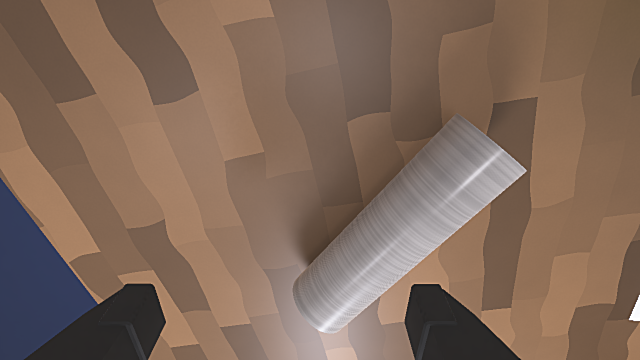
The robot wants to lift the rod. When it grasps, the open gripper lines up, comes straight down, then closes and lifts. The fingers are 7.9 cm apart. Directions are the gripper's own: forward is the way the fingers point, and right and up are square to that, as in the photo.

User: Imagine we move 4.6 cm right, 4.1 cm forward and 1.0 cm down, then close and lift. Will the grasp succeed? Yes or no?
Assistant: No
